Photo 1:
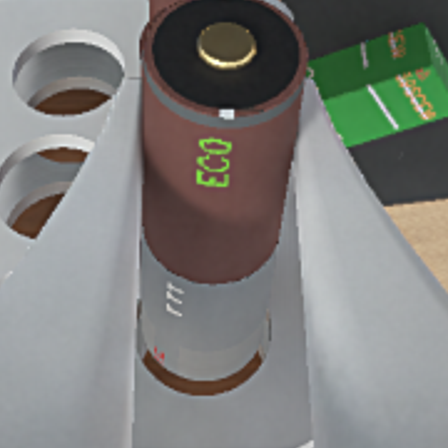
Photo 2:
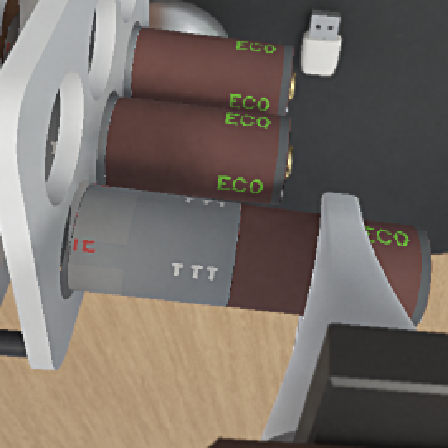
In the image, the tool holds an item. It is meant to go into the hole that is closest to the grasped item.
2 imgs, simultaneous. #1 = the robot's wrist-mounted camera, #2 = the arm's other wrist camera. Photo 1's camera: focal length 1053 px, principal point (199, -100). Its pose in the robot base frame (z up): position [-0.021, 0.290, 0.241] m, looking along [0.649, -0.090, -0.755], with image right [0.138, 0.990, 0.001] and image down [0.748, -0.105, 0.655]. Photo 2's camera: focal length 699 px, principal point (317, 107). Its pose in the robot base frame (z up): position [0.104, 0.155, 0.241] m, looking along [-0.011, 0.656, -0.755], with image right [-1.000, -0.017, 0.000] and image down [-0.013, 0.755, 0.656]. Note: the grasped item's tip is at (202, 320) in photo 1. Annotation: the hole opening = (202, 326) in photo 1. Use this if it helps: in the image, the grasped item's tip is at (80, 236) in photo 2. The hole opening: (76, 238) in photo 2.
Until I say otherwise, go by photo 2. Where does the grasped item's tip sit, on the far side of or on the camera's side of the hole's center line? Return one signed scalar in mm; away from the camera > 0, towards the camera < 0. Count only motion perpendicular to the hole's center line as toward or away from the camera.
0.4
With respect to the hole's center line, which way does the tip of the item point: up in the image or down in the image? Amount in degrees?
Up, 1 degree
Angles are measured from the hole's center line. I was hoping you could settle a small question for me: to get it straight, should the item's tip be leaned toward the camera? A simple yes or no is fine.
No
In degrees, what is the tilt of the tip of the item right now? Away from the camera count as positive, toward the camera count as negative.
-2°
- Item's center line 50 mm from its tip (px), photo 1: (218, 143)
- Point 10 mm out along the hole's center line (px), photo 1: (202, 296)
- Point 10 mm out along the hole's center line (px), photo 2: (127, 243)
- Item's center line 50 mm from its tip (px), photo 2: (325, 265)
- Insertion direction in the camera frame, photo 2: [-0.99, -0.12, -0.10]
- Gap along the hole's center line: 0.5 mm
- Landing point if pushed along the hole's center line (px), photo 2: (77, 235)
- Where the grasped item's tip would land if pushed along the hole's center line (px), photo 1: (202, 322)
